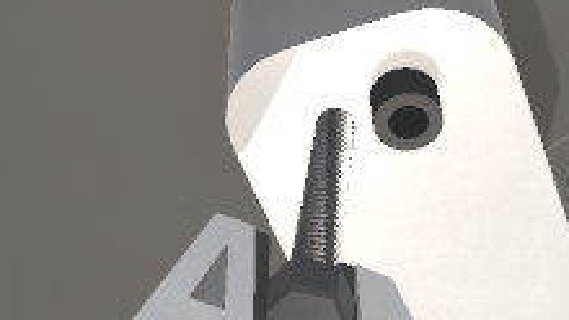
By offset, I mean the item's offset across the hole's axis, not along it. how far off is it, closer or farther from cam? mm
closer, 7 mm

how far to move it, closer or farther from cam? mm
farther, 7 mm

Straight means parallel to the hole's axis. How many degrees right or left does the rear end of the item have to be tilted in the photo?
7° right.

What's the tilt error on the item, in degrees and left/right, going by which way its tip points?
7° right

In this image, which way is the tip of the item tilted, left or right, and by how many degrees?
Right, 7 degrees

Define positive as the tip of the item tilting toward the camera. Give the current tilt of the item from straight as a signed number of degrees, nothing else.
-7

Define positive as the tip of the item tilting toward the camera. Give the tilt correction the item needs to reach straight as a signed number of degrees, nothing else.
7

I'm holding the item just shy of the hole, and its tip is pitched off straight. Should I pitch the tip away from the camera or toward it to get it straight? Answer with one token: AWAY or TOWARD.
TOWARD

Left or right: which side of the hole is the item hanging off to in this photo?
left

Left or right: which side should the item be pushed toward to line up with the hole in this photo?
right
